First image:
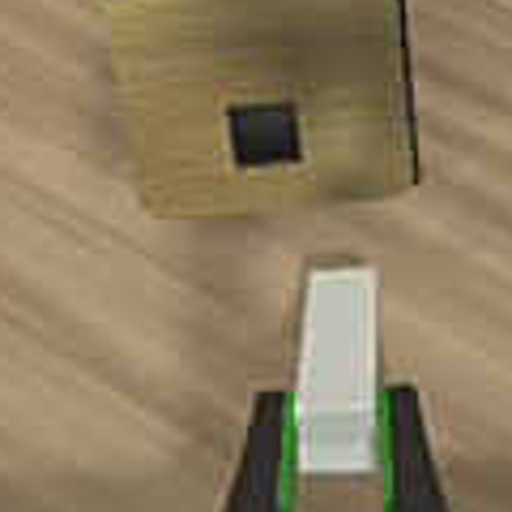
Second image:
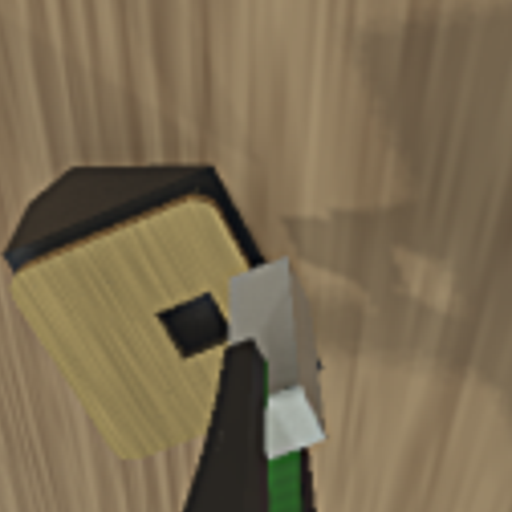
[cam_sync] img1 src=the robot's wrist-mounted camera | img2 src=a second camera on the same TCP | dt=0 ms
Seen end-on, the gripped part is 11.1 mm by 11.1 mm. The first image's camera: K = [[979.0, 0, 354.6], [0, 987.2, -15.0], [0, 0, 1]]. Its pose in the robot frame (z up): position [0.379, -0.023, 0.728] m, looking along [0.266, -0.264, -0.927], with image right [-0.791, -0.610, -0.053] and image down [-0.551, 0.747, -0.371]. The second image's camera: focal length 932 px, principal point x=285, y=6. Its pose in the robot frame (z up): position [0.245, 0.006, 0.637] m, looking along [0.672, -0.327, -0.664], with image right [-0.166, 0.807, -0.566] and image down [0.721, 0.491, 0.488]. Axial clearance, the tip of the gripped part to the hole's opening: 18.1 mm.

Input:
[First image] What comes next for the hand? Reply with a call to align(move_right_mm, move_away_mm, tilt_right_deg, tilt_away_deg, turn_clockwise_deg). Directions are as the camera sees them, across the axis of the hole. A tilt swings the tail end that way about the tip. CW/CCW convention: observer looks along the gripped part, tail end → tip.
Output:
align(-16.5, -20.4, 2, -2, -3)
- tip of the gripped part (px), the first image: x=344, y=296
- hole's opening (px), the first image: x=264, y=135
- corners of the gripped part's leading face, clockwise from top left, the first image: x=310, y=269, x=375, y=268, x=378, y=323, x=314, y=324
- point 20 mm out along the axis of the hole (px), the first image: x=255, y=188
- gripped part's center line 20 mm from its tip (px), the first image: x=339, y=378
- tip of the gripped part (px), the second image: x=270, y=290
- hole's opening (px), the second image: x=196, y=326
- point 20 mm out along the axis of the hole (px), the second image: x=186, y=394
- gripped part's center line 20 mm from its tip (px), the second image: x=275, y=366
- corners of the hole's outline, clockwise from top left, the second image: x=154, y=313, x=210, y=291, x=237, y=338, x=182, y=360
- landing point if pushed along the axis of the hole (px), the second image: x=271, y=236
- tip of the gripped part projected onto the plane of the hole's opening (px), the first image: x=344, y=240
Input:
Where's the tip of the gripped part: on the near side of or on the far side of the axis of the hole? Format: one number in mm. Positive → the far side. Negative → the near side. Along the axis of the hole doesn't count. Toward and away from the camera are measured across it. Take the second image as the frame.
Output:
-22.4
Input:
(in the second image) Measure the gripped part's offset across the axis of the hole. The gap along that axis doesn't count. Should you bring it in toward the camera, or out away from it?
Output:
Out away from it
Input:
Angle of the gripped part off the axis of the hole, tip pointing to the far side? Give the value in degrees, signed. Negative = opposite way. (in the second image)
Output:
-1
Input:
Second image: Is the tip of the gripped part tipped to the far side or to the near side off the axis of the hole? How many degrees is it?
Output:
near side, 1 deg
